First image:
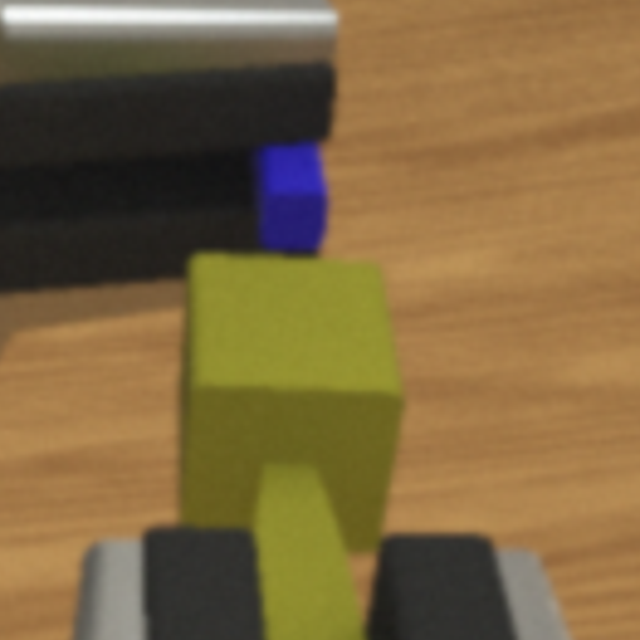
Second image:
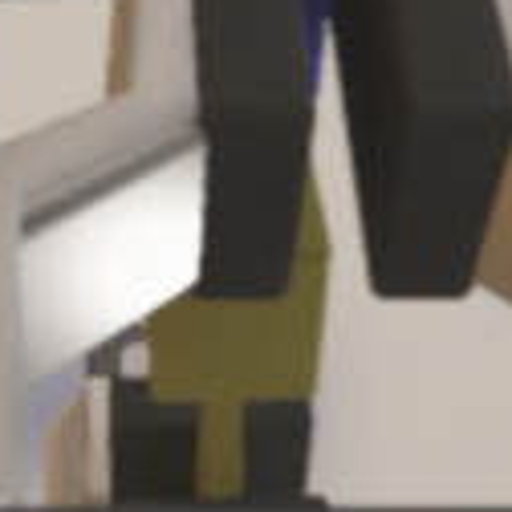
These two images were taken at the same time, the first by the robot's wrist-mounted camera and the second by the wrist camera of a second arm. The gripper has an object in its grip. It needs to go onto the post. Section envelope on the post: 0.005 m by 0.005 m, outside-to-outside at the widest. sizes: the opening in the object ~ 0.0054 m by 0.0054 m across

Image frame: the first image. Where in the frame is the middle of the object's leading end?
[276, 337]
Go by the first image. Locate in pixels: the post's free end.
[294, 221]
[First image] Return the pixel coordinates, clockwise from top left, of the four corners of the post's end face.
[264, 192], [330, 192], [324, 249], [260, 248]
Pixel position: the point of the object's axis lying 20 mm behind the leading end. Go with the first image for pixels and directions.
[291, 506]
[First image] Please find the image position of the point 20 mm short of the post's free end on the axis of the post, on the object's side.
[318, 371]
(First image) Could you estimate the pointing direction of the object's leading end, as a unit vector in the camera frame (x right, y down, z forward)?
[0.02, -0.66, 0.75]
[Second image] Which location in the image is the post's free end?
[285, 79]
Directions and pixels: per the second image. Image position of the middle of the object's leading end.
[234, 194]
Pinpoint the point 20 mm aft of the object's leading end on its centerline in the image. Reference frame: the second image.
[225, 361]
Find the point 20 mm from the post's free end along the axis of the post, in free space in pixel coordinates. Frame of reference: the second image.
[269, 256]
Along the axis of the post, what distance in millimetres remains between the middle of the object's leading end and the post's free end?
10.6 mm
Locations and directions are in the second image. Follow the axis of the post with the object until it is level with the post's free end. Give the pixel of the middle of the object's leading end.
[241, 95]
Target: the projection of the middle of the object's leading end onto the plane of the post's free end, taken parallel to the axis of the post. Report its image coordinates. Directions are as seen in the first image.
[266, 260]
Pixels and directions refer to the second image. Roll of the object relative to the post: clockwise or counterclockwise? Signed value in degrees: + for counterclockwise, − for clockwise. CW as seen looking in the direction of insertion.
-1.6
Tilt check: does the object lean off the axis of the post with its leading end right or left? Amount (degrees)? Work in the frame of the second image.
0.7° left
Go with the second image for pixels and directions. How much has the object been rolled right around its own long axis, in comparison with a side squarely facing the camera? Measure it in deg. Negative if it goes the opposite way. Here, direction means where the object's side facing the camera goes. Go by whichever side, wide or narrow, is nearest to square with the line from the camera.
8.2
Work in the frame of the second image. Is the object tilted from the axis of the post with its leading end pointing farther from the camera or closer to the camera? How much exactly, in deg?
1.3° farther
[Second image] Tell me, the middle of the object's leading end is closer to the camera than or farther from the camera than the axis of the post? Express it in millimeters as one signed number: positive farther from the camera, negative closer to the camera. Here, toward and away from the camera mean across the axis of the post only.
-2.4
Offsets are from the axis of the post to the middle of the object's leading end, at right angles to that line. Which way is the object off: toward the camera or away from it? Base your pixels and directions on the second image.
Toward the camera, 2.4 mm.
